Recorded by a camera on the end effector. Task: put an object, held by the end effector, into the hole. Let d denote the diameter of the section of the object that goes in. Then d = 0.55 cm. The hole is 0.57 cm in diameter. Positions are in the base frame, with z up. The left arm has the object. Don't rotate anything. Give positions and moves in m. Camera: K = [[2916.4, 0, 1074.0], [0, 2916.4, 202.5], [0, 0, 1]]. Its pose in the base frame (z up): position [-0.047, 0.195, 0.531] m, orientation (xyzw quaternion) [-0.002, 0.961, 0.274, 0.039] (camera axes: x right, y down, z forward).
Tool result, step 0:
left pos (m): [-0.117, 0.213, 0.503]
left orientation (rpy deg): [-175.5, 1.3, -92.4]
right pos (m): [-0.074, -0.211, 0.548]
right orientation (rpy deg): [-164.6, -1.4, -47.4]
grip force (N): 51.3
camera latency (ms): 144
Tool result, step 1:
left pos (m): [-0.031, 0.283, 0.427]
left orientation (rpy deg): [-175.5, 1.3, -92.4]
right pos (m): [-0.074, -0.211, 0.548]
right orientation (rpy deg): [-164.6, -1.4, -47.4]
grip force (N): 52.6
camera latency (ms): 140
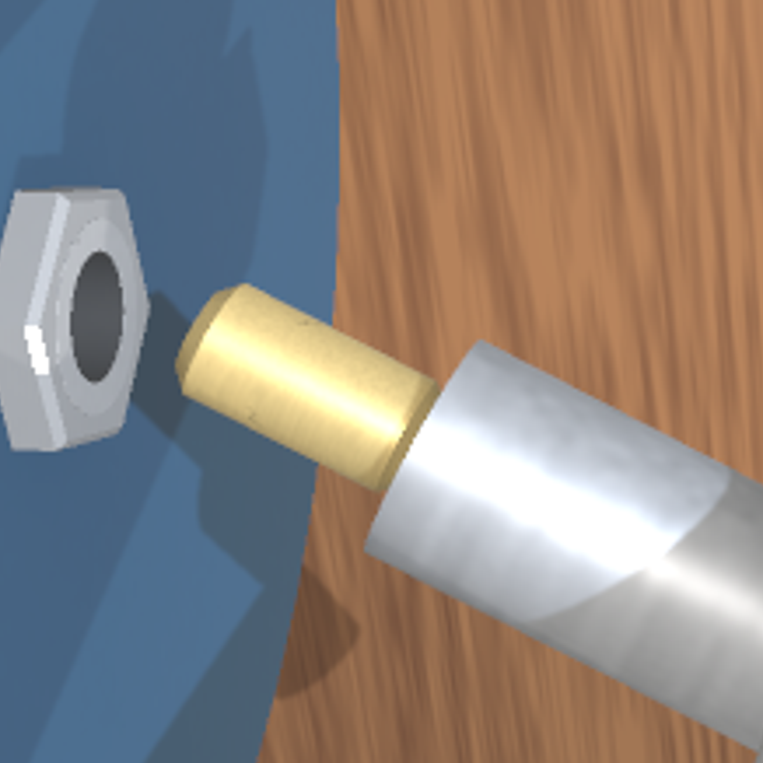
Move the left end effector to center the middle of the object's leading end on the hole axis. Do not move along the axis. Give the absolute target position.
[-0.031, 0.281, 0.429]
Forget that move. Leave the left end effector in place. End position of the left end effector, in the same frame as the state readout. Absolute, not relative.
[-0.031, 0.283, 0.427]
